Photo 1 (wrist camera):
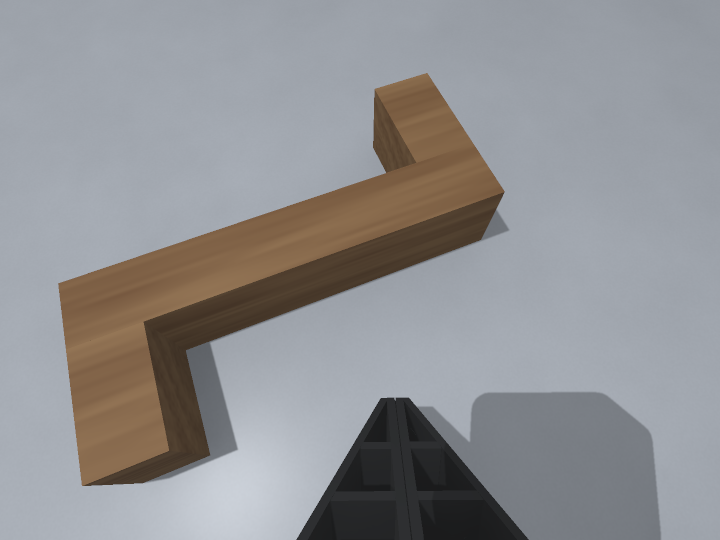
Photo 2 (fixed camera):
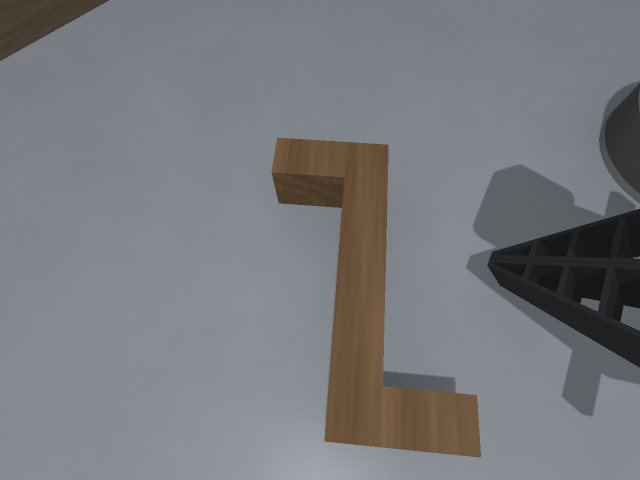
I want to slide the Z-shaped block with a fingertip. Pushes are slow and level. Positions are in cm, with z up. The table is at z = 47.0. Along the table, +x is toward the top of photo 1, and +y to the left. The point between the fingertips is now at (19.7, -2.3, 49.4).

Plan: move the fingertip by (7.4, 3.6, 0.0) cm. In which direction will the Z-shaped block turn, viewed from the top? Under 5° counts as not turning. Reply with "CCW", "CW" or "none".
CCW

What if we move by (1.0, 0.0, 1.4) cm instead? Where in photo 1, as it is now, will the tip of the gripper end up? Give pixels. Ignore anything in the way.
(396, 370)

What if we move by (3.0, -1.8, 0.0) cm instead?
(454, 310)

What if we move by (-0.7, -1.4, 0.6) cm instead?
(456, 454)

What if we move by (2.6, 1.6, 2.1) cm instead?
(328, 297)

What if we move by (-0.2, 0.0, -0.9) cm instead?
(392, 435)
